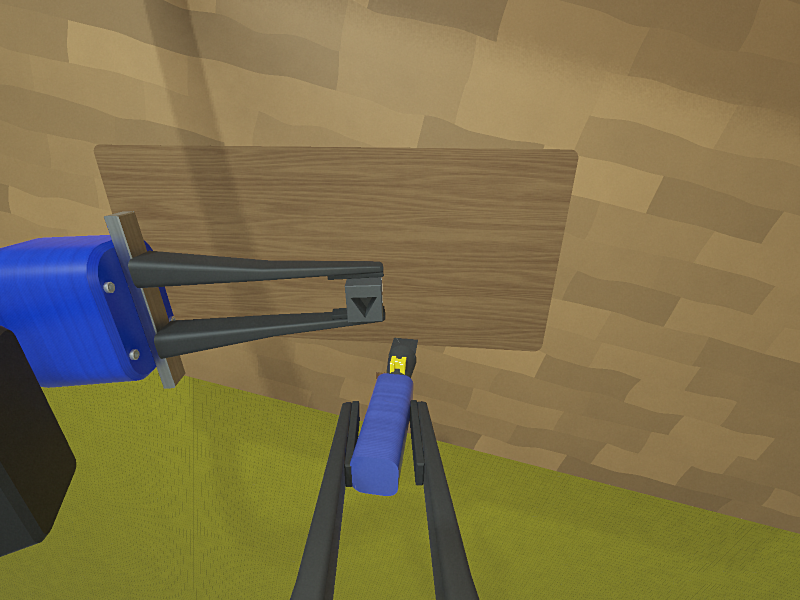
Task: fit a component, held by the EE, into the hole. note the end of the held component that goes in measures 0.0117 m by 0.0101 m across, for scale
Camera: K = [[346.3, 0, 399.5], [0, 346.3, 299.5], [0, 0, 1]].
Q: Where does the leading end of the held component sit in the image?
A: (405, 344)

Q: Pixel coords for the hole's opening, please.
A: (364, 304)

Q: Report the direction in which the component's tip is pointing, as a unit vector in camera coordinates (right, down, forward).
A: [0.14, -0.39, 0.91]

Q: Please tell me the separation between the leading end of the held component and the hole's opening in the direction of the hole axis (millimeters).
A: 11.1 mm

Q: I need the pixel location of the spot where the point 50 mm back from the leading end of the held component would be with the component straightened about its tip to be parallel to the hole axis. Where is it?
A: (413, 417)

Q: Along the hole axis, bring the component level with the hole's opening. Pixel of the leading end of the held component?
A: (404, 333)

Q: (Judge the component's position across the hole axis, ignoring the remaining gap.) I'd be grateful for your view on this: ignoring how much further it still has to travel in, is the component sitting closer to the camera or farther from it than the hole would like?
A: farther

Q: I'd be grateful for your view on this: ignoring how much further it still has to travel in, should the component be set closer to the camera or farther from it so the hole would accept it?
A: closer

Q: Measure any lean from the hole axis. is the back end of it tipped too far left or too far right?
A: left

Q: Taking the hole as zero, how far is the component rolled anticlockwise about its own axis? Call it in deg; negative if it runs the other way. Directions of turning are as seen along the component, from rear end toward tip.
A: -2
